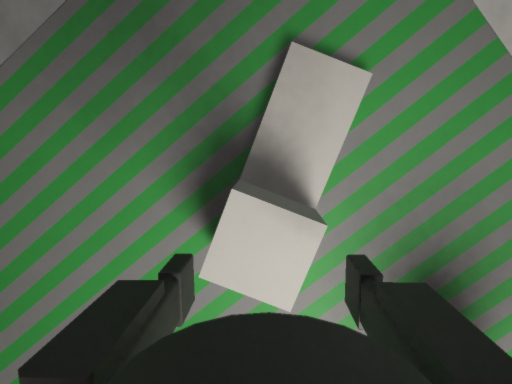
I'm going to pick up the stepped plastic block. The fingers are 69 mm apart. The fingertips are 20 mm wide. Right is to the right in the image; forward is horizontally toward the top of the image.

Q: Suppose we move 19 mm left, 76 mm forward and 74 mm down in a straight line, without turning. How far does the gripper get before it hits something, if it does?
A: All the way
